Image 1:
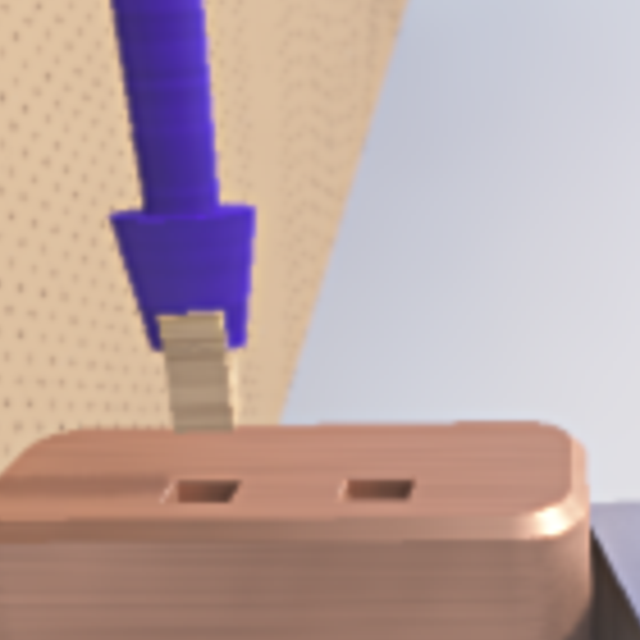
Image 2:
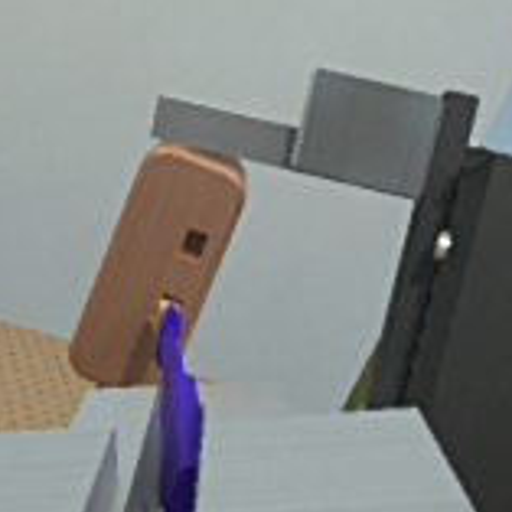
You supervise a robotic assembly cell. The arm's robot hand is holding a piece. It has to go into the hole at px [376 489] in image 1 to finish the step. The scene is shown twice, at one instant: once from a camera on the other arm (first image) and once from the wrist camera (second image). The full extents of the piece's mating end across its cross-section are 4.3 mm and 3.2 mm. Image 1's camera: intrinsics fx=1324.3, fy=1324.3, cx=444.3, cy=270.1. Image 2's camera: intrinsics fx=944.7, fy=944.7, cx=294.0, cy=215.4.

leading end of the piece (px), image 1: (207, 422)
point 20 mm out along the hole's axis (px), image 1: (355, 212)
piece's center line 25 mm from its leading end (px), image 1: (165, 75)
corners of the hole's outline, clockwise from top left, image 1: (347, 478), (413, 477), (407, 500), (338, 500)
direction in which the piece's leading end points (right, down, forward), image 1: [0.04, 0.93, 0.37]
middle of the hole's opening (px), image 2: (193, 244)
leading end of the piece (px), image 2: (165, 312)
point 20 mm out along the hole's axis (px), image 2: (186, 269)
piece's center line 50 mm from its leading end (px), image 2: (178, 424)
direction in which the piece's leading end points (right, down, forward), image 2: [-0.16, -0.17, 0.97]
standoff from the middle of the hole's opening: 5.2 mm
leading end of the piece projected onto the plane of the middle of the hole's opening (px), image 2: (168, 304)
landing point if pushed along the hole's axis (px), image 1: (214, 489)
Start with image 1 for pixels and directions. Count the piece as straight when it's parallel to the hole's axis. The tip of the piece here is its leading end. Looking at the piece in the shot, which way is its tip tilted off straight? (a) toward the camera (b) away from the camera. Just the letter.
b
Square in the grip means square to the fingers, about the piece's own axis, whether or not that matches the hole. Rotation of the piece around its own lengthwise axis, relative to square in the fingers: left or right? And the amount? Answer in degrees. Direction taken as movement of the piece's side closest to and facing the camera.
Can't tell exactly from this view: somewhere between 26° left and 6° right. I'd look again from closer, or from another side.
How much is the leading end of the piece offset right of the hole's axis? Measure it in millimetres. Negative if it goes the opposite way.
-11.4
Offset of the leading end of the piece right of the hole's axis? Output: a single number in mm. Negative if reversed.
-11.4
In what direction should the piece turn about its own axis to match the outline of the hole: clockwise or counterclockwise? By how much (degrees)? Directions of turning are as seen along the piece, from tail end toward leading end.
Unclear from this view: somewhere between 22° clockwise and 10° counterclockwise. A closer look or another angle would help.
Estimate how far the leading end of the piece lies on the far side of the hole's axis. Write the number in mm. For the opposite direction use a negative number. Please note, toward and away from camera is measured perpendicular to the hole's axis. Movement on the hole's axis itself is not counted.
3.1
